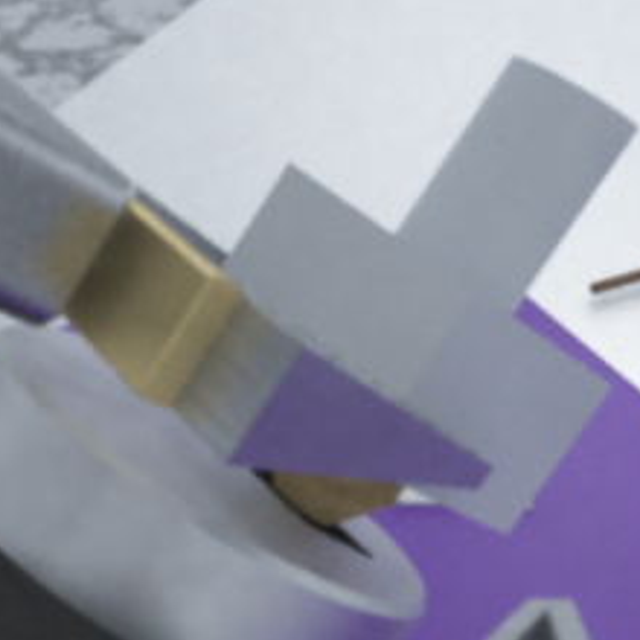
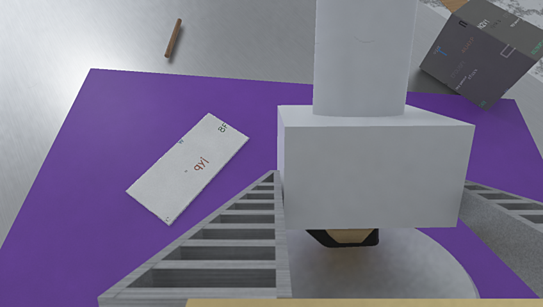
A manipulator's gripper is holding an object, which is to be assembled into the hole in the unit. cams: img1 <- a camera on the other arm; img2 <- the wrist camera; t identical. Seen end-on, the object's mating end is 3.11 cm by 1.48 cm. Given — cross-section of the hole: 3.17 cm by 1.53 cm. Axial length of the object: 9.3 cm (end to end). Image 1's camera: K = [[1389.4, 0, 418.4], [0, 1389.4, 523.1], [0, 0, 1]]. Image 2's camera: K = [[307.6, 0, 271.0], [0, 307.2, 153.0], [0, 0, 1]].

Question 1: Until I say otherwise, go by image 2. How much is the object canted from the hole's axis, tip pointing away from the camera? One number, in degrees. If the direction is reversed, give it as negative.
0

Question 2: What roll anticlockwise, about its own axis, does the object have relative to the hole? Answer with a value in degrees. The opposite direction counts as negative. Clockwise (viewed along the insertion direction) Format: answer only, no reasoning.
-3

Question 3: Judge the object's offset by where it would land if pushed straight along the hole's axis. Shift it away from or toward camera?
Away

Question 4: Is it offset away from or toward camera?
Toward
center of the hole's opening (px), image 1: (302, 504)
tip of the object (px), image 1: (296, 501)
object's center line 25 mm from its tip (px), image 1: (368, 395)
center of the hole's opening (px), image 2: (346, 235)
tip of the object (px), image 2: (348, 238)
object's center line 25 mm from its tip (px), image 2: (352, 183)
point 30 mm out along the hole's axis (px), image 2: (351, 169)
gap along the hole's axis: 0.2 mm
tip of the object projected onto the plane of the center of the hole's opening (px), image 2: (348, 238)
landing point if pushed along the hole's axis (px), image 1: (296, 502)
